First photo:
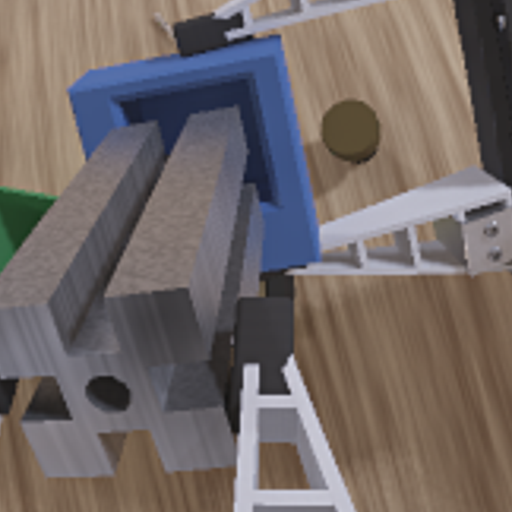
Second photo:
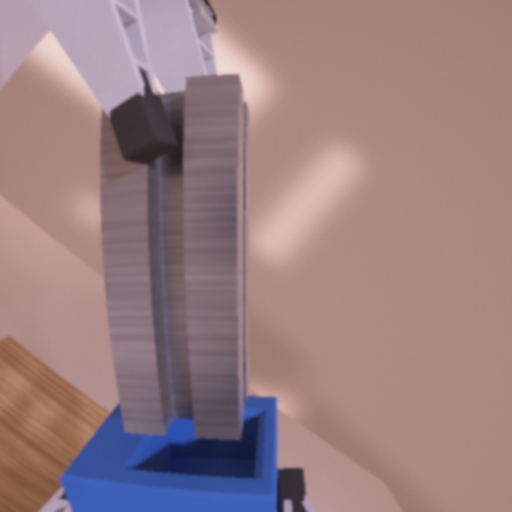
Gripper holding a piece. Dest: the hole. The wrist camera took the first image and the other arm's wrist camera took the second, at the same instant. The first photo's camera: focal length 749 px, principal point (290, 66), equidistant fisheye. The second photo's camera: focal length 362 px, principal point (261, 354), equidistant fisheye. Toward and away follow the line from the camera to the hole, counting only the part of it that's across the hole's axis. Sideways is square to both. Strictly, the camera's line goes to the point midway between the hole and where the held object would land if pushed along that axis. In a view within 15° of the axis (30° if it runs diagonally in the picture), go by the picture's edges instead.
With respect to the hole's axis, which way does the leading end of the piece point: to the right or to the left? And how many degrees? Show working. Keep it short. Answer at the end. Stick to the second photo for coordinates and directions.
Leading end at (192, 407)
50 mm back along its center line: (183, 224)
If it were straight, that would be at (183, 224)
The difference has a component of 0.0 px to the right
At about 4.05 px/mm, that's 0.0 / 4.05 = 0.0 mm
Its rear end leans asin(0.0 / 50) = 0° that way
So: 0°
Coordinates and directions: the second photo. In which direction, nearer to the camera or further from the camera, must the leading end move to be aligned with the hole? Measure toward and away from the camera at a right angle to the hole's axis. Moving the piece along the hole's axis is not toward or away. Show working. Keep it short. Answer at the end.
The second photo: leading end at (192, 407), hole at (202, 436)
The first photo: leading end at (188, 178), hole at (195, 155)
Let g be the gap along the axis, d the offset away from the second photo's camera, and s the offset to the right in the second photo
s ≈ -2.2 mm
In the second photo it looks 8.3 mm out along the axis: 0.84 g + 0.55 d + 0.01 s = 8.3
In the first photo it looks 0.4 mm across the axis (right is positive): -0.69 d - 0.73 s = 0.4
Solving: g = 8.8 mm, d = 1.7 mm
So: Nearer
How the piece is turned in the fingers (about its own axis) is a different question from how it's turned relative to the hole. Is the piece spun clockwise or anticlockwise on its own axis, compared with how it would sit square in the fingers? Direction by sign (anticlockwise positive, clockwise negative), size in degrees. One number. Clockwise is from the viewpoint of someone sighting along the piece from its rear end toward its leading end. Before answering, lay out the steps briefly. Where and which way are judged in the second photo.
Across its leading end, its midline runs from (143, 405) to (244, 409)
Square in the fingers, that would run from (147, 400) to (242, 415)
So it's rolled about 11° anticlockwise
So: +11
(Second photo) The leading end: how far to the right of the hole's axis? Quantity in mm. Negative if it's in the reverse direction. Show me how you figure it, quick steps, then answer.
Leading end at (192, 407), hole at (202, 436)
Gap along the axis ≈ 8.7 mm
Pushed straight in, it lands at (194, 433)
Its miss has a component of 7.4 px to the left
Scale that way ≈ 3.39 px/mm
Offset = 7.4 / 3.39 = 2.2 mm
So: -2.2
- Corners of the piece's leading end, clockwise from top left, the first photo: (112, 128), (237, 106), (264, 225), (143, 244)
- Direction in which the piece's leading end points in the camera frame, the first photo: [0.01, -0.22, 0.98]
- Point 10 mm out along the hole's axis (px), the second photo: (200, 406)
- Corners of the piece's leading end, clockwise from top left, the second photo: (158, 383), (248, 386), (240, 439), (124, 432)
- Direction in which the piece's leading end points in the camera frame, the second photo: [-0.01, 0.94, 0.35]
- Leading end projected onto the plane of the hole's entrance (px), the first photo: (193, 165)
